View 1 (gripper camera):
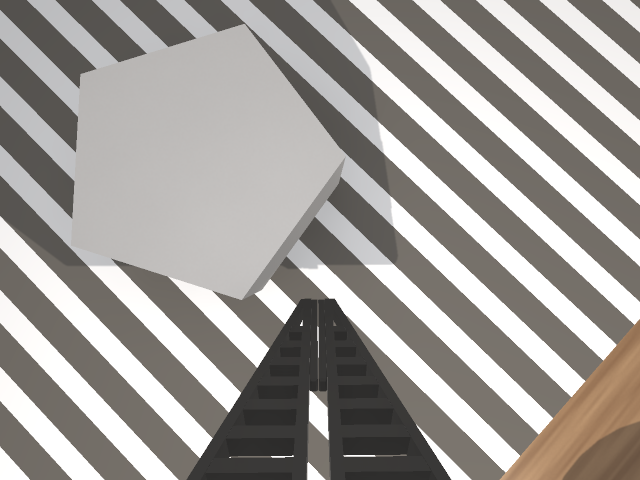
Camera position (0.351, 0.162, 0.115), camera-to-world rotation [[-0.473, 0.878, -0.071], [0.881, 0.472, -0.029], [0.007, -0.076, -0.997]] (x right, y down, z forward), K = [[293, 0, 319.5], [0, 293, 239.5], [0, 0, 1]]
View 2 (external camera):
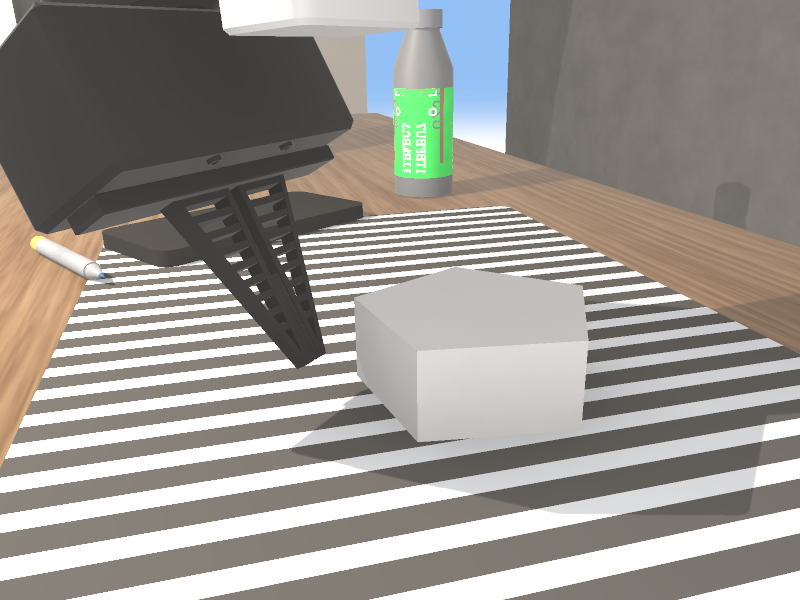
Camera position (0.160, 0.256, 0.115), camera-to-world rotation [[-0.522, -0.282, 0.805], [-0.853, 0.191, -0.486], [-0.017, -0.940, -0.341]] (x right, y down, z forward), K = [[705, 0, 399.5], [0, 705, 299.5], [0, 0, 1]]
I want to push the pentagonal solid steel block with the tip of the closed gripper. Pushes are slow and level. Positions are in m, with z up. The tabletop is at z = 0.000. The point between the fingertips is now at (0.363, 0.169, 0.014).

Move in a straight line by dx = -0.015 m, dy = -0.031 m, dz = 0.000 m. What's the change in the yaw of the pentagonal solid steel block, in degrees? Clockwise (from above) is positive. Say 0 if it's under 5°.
0

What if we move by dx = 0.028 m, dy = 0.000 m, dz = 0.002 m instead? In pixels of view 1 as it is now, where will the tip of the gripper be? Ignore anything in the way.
(277, 381)

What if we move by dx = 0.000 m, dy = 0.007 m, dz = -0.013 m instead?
(333, 307)

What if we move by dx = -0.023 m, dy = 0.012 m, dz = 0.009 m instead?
(387, 260)

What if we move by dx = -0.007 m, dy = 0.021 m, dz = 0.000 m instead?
(381, 315)

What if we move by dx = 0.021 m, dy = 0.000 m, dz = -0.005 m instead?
(289, 355)
